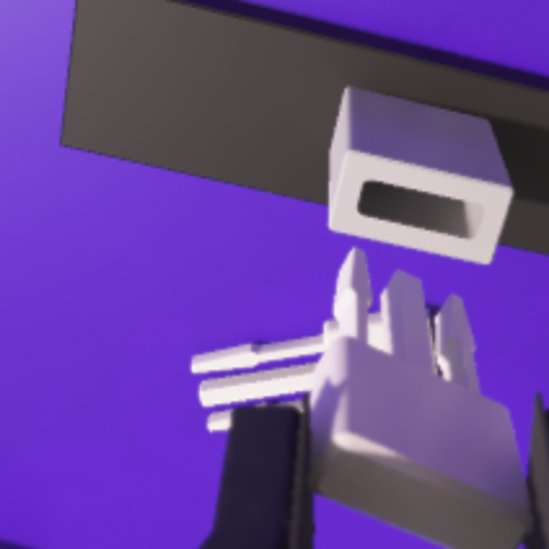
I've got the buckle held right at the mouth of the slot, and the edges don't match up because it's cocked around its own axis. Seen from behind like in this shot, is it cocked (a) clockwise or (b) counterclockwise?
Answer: a
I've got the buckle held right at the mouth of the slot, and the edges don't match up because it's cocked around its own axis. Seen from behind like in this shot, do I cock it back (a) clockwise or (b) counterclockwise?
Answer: b
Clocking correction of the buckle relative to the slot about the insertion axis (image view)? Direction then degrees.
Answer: CCW 14 deg
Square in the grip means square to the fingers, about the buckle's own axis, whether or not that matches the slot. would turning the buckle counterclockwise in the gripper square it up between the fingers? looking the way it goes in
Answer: yes
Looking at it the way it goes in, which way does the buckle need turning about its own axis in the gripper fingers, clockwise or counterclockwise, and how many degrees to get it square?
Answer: 28° counterclockwise
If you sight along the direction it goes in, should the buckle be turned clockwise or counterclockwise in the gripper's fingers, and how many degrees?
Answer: Counterclockwise, 28 degrees
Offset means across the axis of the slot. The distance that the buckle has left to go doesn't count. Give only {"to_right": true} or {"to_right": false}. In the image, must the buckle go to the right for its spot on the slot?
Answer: {"to_right": true}
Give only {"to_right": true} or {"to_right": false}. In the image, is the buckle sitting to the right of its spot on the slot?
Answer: {"to_right": false}
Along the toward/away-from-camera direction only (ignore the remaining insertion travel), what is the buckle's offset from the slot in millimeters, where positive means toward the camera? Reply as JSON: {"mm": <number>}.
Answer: {"mm": 2}
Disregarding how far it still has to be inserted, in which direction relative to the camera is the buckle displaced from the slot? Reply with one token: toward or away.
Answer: toward
